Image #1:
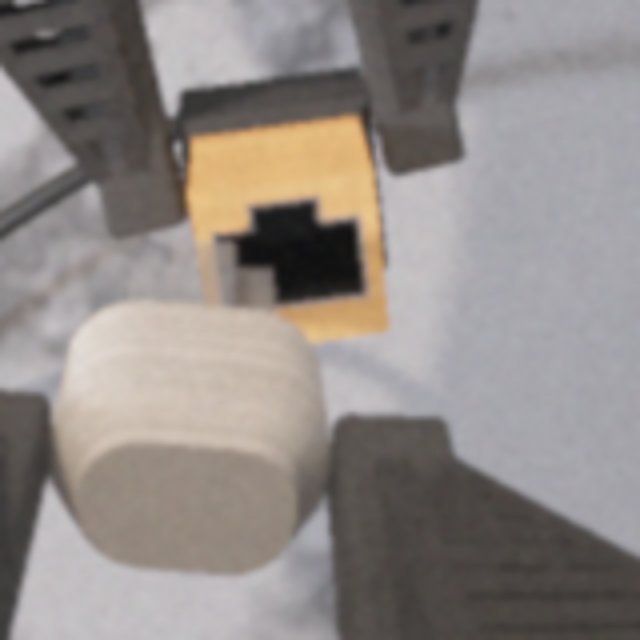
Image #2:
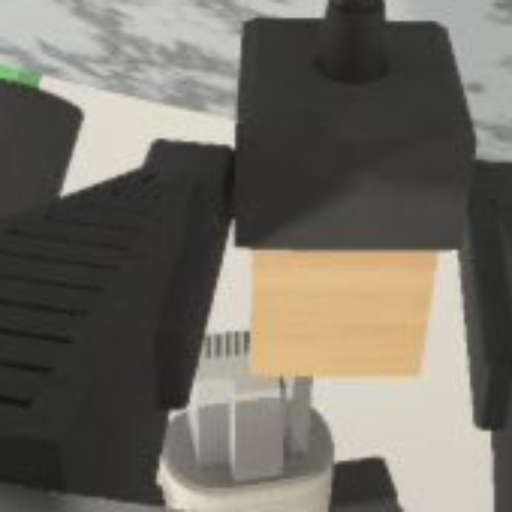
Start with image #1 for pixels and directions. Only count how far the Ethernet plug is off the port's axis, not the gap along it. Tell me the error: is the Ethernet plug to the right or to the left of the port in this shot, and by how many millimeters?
To the left, 8 millimeters
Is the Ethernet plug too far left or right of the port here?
left
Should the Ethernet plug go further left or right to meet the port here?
right
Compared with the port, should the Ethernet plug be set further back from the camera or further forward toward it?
Further forward
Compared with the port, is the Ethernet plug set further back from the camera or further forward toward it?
Further back
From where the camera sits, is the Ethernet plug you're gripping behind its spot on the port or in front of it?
Behind
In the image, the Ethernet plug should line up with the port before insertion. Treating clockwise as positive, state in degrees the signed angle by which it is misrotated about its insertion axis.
+13.0°
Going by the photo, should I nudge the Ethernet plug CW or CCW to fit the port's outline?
Nudge it 13.0° CCW.
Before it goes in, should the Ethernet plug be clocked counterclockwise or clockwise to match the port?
counterclockwise
